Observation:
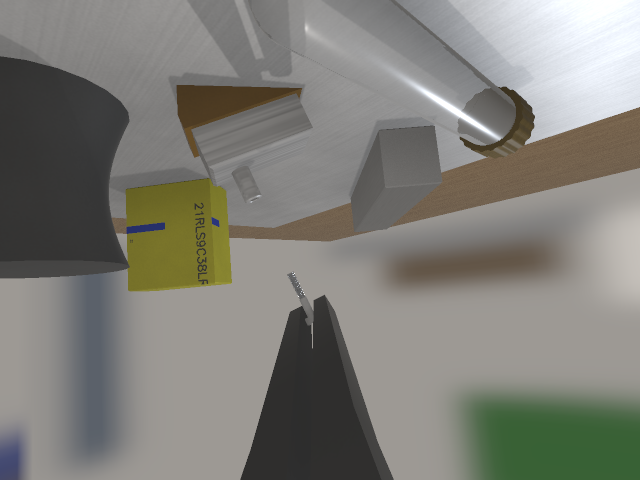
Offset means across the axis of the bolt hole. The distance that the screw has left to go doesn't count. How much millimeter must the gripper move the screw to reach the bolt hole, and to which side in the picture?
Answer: 1 mm to the left
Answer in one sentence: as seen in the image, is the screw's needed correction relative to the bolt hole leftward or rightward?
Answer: Its needed correction is leftward.
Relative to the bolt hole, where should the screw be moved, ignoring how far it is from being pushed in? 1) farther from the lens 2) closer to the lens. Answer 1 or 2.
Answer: 2
